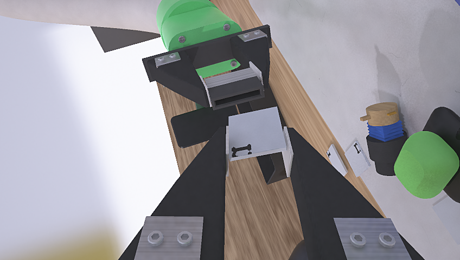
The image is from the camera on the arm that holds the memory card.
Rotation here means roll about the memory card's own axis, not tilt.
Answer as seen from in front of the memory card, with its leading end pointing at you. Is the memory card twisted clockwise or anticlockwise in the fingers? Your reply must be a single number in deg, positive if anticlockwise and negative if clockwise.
-14.6
